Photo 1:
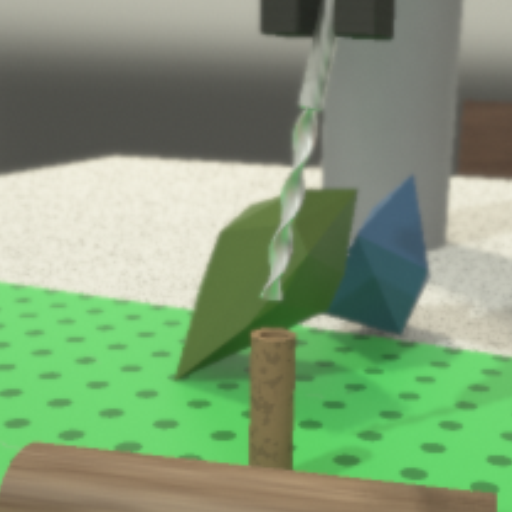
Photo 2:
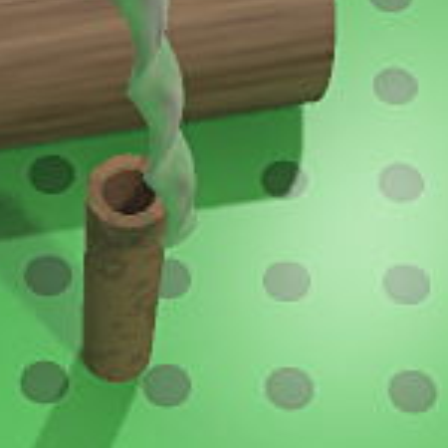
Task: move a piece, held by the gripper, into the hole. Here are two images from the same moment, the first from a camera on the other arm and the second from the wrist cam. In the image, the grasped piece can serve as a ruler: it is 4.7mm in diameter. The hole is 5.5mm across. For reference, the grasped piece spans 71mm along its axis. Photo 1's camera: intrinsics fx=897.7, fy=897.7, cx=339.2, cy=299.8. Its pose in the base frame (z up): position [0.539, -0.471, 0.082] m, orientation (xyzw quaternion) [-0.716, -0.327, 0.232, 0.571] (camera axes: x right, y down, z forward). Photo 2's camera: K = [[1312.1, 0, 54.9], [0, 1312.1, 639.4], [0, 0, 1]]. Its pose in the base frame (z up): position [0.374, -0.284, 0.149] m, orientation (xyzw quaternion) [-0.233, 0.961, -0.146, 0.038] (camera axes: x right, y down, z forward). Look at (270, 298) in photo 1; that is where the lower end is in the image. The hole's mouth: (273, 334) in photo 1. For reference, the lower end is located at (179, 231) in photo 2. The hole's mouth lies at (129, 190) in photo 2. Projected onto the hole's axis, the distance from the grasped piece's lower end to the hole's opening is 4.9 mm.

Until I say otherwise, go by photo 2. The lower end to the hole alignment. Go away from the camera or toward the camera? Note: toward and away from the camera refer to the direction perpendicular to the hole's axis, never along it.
away

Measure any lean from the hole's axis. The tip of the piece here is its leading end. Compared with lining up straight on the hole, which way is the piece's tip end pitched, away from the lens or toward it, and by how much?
Away from the lens, 2.7°

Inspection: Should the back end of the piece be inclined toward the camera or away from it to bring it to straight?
The back end should be inclined 2.7° away from the camera.

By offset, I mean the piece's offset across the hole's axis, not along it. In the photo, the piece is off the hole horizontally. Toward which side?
The right side

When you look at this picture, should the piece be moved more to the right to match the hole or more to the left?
left

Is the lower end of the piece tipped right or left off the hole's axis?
right

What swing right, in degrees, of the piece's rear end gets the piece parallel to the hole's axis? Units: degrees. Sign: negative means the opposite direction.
+10.2

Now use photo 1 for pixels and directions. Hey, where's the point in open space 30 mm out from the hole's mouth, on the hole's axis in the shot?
(277, 181)

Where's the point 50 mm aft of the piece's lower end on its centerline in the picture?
(322, 52)

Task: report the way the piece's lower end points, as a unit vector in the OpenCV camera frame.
[-0.22, 0.94, 0.27]

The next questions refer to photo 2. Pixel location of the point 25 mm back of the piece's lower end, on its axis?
(149, 56)

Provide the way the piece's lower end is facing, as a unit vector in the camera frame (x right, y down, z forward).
[0.19, 0.27, 0.95]

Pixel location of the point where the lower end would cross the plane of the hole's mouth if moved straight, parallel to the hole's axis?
(174, 260)

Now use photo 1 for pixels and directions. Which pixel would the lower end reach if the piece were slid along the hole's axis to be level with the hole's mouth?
(270, 321)

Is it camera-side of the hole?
No.

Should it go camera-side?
Yes.
